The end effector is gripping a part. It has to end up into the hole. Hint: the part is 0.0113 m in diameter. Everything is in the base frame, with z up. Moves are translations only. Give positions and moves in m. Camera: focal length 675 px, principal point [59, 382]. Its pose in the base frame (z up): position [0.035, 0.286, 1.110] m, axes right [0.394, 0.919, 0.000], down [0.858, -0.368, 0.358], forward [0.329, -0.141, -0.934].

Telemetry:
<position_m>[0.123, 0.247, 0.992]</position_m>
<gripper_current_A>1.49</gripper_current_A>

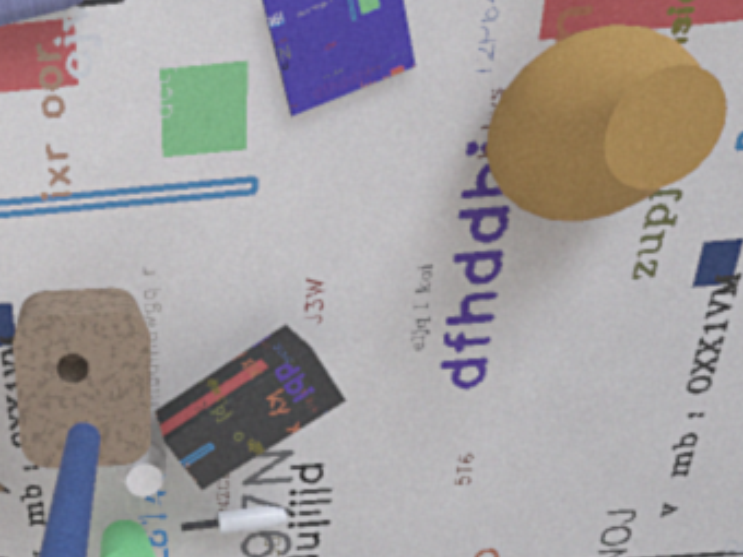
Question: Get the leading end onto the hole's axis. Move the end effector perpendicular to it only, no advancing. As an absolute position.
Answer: [0.113, 0.247, 0.992]
